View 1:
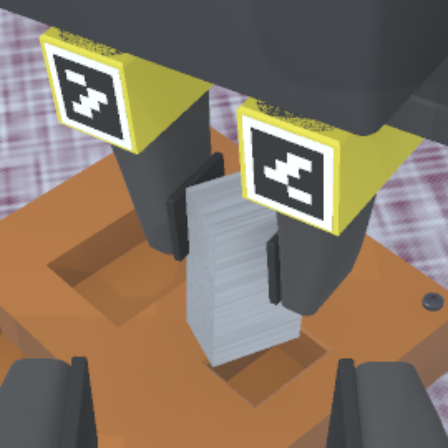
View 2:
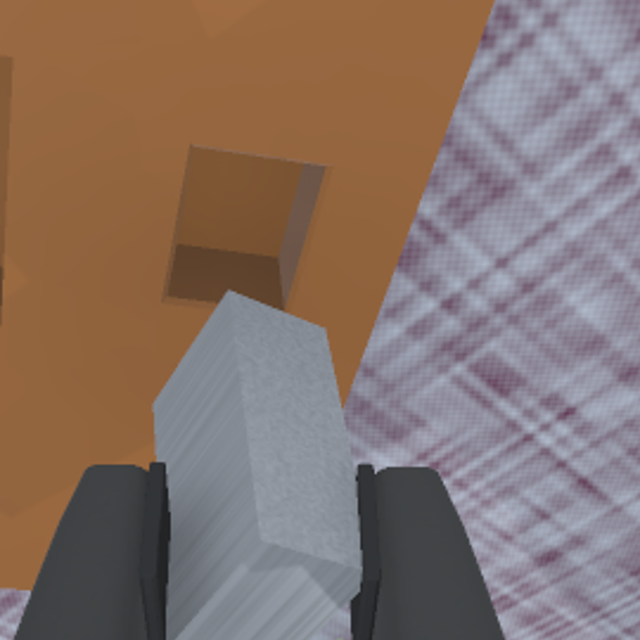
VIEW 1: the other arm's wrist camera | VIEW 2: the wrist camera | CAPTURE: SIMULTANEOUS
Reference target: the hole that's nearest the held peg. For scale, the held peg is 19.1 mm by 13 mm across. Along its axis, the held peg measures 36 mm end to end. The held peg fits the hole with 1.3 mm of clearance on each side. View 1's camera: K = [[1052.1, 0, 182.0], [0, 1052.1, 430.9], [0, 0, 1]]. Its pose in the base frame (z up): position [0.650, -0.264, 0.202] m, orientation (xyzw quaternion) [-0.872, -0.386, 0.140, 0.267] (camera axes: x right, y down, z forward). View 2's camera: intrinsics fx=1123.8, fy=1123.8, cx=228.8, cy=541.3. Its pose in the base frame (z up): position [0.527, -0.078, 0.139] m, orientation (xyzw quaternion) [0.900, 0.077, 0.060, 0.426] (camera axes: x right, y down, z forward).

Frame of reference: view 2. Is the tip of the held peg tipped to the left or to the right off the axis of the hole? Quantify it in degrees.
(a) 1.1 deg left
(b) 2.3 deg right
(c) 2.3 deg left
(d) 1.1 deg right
c
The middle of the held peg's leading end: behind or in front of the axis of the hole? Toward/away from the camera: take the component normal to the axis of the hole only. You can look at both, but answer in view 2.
behind
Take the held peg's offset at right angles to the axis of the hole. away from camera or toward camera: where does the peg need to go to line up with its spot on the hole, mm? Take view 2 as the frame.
toward camera, 7.3 mm
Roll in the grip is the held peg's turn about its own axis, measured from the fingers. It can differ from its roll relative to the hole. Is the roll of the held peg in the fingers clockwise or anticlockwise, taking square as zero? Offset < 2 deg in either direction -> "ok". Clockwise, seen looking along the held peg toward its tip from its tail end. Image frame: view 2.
clockwise
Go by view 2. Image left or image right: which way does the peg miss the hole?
Image left
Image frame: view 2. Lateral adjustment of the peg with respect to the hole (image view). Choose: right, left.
Right
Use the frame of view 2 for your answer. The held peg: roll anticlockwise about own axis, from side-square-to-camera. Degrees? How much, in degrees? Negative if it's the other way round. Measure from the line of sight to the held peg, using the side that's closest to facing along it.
-34.9
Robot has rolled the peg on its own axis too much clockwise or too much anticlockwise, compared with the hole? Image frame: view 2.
clockwise
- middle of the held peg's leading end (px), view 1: (242, 328)
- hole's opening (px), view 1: (267, 355)
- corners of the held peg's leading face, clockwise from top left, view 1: (186, 320), (270, 292), (299, 337), (212, 367)
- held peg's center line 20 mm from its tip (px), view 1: (246, 260)
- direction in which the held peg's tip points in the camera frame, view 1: [0.01, 0.56, 0.83]
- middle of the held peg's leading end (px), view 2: (236, 366)
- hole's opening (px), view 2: (242, 238)
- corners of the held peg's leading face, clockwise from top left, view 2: (228, 289), (325, 328), (244, 434), (152, 403)
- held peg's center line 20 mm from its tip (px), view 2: (252, 491)
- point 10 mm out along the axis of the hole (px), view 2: (247, 289)
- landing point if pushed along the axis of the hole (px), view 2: (231, 287)
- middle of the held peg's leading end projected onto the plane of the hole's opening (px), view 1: (241, 374)
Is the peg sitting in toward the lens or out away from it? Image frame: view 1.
in
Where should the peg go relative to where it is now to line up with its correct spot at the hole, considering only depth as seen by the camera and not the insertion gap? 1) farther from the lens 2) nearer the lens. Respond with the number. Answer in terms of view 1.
1
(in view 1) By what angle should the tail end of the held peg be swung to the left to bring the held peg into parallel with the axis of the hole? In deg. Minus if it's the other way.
2.0
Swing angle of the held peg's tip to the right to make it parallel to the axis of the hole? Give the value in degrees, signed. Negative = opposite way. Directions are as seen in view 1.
2.0
